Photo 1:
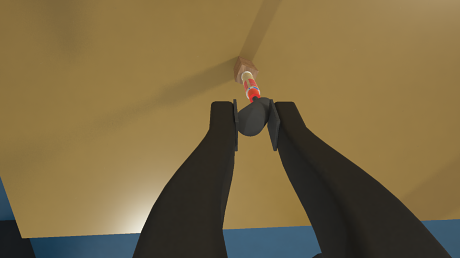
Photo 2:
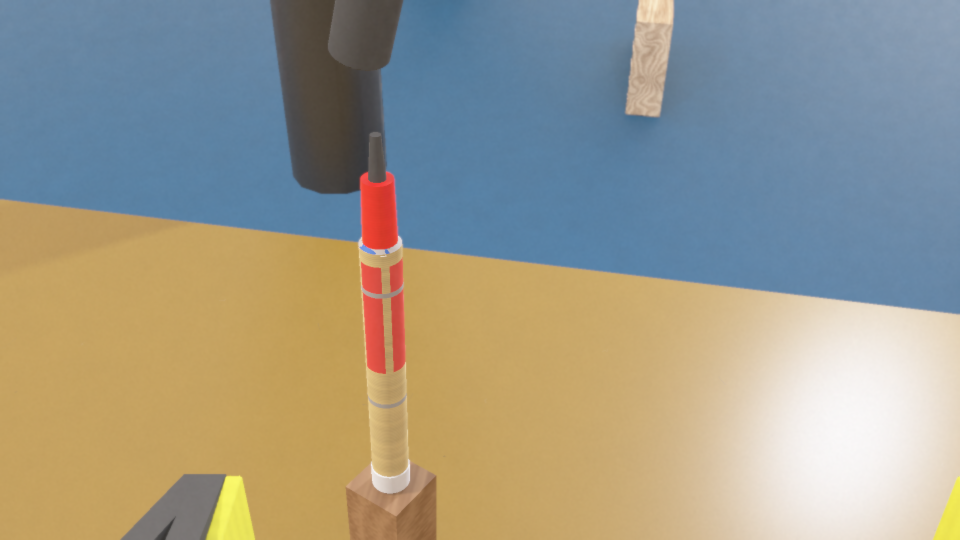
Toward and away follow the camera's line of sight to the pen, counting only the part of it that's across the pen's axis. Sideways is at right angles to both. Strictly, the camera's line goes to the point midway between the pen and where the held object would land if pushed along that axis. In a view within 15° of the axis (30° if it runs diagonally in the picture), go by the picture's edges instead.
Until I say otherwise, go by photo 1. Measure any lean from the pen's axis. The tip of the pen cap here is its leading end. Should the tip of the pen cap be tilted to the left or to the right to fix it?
The tip should be tilted to the left.
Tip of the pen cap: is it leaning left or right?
Right.
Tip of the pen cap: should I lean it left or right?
Left.
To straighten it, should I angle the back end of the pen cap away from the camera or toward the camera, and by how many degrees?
Away from the camera, 12 degrees
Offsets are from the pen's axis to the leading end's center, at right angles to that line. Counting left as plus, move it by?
1.9 mm
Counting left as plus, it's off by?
-1.9 mm
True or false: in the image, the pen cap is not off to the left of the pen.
True
